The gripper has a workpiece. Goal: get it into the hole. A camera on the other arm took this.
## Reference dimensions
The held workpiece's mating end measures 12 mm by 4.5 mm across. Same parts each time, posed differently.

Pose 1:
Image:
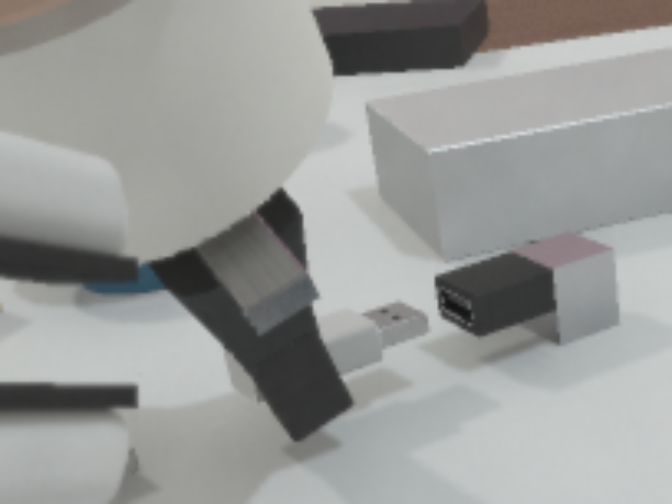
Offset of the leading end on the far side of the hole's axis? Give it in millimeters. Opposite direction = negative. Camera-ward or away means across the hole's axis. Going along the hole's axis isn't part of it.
-2.0
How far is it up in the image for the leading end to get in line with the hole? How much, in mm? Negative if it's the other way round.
-0.9
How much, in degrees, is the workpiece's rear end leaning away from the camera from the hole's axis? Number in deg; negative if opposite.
-1.5
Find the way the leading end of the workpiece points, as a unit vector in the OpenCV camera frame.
[0.79, -0.33, 0.51]
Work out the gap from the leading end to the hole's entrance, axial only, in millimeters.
11.2 mm

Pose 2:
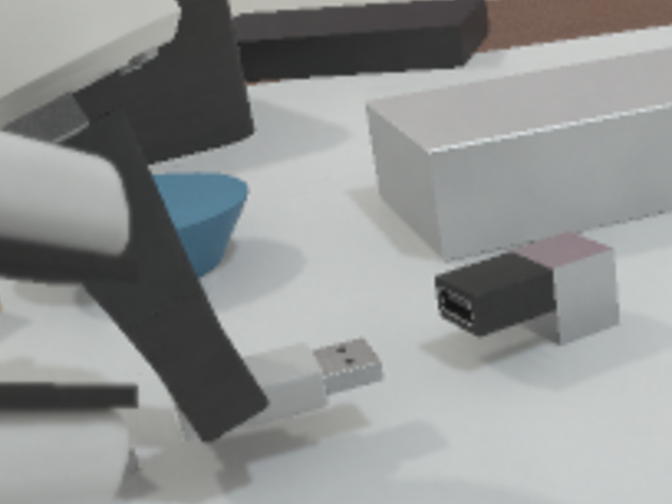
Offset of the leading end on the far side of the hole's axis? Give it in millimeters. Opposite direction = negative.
-10.1
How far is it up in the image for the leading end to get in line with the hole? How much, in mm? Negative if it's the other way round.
4.7
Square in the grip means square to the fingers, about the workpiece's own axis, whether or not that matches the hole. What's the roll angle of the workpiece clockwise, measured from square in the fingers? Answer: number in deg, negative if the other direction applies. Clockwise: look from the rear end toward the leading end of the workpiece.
17.3
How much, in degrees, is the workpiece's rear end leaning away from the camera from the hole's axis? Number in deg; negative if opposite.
9.7
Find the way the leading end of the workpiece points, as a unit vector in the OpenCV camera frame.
[0.90, -0.26, 0.35]
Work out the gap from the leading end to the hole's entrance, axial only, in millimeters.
26.4 mm

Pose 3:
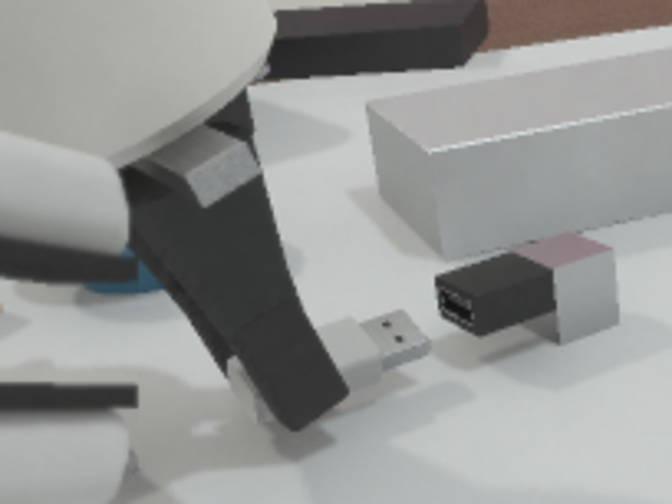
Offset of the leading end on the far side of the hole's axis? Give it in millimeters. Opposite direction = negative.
0.8
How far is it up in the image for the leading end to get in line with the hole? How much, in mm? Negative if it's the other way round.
2.4
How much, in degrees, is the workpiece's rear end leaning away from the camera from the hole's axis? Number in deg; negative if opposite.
0.0
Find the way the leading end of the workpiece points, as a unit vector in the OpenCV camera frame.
[0.81, -0.33, 0.49]
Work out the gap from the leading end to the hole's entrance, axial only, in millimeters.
10.9 mm
